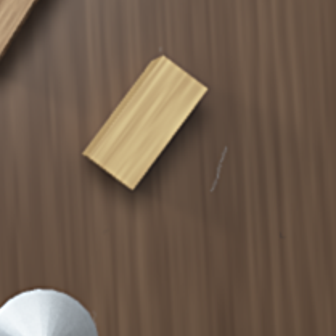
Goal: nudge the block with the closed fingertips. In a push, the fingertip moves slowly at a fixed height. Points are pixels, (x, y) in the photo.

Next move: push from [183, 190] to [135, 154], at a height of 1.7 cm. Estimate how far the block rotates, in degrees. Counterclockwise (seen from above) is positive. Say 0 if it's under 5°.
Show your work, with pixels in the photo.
In the photo, it goes mostly left.
The center of mass is at [142, 122].
The push's line passes below the center of mass.
Pushing left, below the center of mass, turns it clockwise.
Answer: -24
